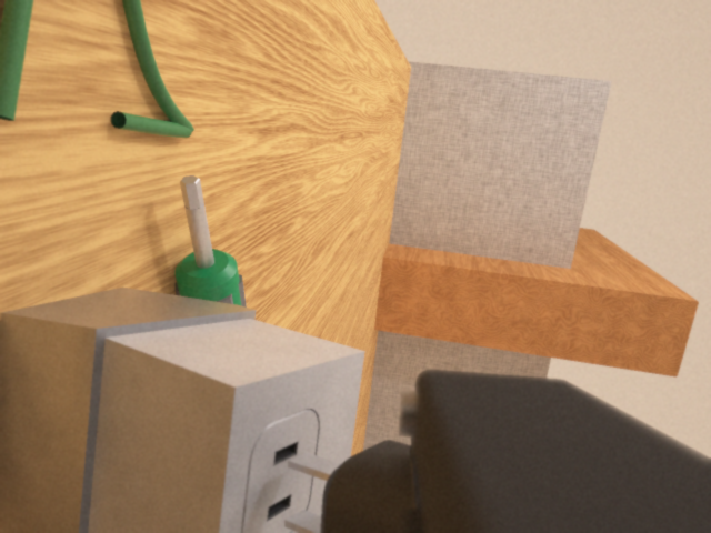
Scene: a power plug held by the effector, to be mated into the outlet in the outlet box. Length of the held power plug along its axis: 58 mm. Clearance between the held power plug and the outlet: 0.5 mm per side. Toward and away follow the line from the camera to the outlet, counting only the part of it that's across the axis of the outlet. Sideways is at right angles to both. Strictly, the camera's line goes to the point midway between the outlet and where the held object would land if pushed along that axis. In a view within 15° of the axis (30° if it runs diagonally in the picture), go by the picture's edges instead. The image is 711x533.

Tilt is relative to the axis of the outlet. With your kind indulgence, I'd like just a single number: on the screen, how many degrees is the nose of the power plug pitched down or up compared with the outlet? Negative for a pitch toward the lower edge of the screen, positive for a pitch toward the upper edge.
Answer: -4°

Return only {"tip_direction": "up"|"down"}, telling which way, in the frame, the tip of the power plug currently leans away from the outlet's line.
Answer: {"tip_direction": "down"}

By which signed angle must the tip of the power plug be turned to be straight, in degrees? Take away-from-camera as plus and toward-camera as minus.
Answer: -5°

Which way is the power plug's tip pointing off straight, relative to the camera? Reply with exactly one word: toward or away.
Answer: away
